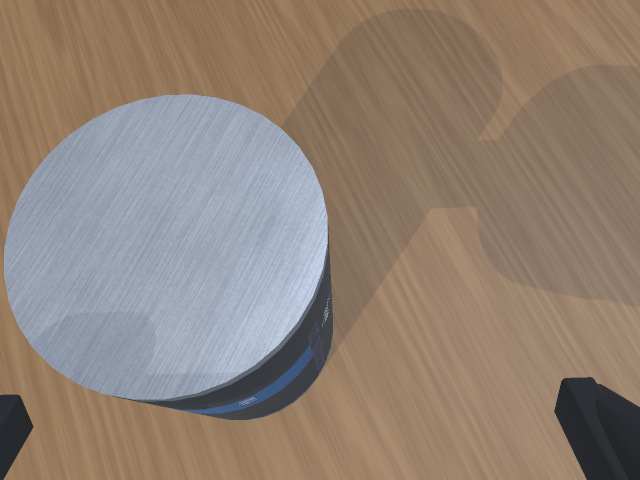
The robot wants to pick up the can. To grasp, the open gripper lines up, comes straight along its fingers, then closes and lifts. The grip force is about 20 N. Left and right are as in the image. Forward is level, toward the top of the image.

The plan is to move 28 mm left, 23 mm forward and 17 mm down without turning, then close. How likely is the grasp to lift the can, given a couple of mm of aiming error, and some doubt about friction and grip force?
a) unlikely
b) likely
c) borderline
b

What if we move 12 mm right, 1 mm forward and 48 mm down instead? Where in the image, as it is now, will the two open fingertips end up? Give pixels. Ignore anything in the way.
(156, 416) and (536, 405)

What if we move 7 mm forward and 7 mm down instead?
(49, 380) and (541, 365)

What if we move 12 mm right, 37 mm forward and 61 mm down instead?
(181, 306) and (510, 296)
